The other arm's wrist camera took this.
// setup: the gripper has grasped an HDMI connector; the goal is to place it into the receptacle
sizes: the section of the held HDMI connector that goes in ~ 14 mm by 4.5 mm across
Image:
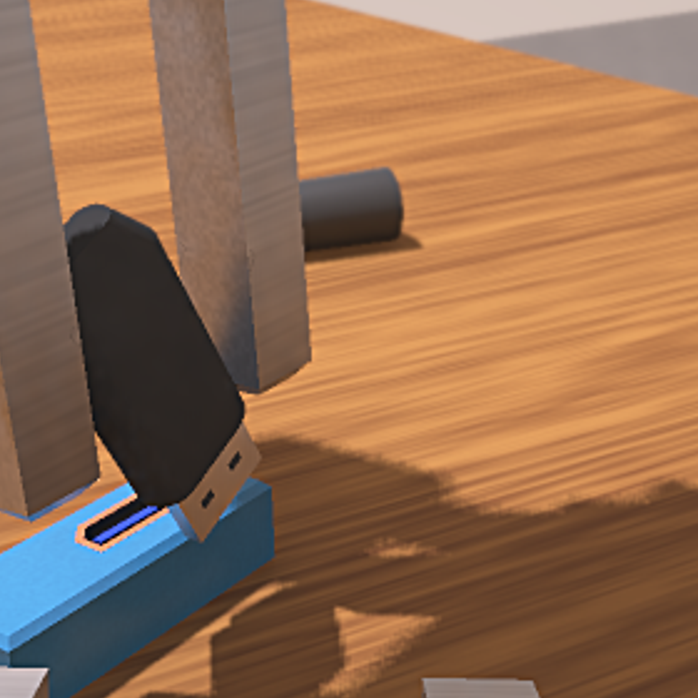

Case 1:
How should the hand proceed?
Tilt the HDMI connector's upper end 19 degrees right and 20 degrees away from the camera, pivoting on its bottom. Shift the HDMI connector 12 mm left and 4 mm away from the camera. Then guide it straight in.
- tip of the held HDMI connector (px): [219, 496]
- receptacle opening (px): [127, 517]
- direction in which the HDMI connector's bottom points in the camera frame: [0.32, 0.61, 0.73]
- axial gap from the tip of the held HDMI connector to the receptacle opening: 4 mm
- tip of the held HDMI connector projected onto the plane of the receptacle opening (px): [221, 523]
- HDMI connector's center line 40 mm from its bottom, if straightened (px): [198, 182]
